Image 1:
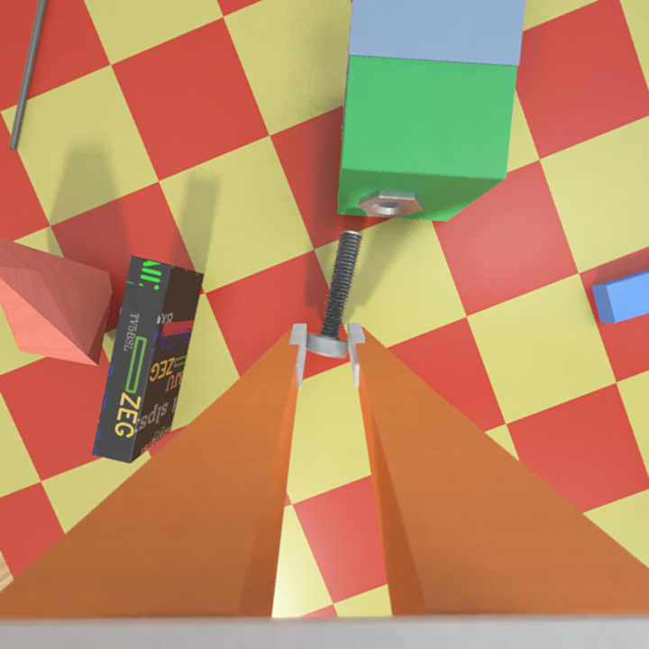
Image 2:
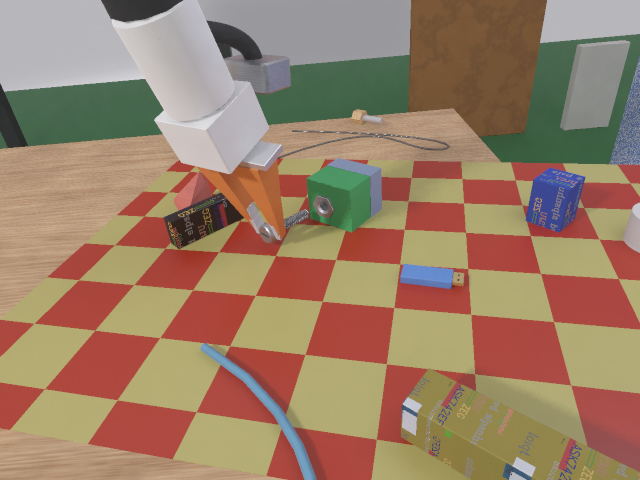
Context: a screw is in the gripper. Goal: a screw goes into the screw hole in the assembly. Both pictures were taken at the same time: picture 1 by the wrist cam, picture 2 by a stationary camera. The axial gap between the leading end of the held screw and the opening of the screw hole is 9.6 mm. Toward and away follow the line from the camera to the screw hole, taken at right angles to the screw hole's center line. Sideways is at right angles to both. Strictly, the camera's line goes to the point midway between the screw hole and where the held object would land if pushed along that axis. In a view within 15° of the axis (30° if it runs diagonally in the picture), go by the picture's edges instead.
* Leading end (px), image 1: [351, 233]
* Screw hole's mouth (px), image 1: [390, 208]
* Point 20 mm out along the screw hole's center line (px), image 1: [386, 257]
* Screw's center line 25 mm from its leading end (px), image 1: [339, 290]
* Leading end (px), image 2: [306, 213]
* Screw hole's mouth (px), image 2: [322, 207]
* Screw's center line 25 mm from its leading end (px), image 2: [287, 223]
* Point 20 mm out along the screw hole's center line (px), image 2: [310, 216]
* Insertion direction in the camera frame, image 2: [0.61, -0.47, 0.63]
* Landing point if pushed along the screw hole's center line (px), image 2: [312, 209]
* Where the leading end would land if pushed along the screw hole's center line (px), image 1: [353, 211]
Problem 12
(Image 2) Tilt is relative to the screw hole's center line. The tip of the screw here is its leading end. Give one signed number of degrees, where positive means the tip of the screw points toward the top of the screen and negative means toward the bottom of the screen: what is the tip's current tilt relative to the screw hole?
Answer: -6
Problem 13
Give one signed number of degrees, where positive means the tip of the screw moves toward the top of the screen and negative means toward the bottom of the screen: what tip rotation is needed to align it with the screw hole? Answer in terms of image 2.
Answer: 6
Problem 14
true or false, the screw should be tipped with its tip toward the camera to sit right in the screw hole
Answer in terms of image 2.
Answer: false
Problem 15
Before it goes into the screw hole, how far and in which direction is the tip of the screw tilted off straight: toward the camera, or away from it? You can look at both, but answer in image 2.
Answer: 6° toward the camera
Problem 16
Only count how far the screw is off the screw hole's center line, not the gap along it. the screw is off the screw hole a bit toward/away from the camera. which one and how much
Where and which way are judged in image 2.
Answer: away, 15.1 mm
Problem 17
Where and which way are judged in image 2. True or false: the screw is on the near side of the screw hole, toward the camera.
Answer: False
